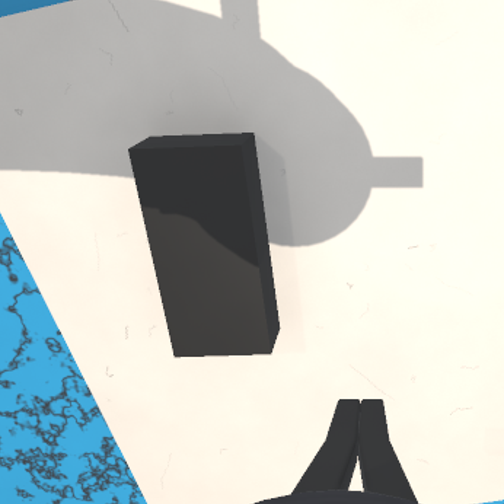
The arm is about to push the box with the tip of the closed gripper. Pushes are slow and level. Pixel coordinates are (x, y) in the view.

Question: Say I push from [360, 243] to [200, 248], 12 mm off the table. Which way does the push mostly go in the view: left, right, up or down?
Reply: left

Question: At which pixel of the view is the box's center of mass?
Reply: [212, 249]

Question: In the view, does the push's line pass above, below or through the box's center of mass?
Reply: Through it

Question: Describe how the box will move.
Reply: It slides along with almost no turn.
